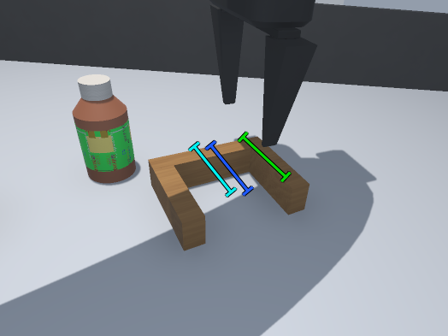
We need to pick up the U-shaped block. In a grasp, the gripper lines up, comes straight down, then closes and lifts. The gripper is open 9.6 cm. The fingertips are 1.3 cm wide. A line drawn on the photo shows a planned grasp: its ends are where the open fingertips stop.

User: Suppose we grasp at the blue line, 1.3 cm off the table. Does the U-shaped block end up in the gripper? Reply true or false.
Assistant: true
